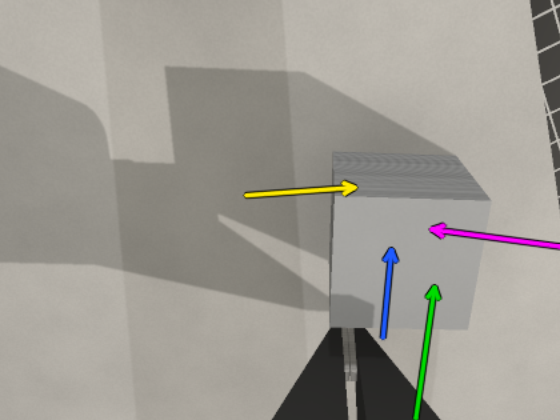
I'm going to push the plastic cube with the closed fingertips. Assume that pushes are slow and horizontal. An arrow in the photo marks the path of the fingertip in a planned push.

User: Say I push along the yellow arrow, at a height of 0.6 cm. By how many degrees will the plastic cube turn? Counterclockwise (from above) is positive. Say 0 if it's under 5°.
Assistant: -7
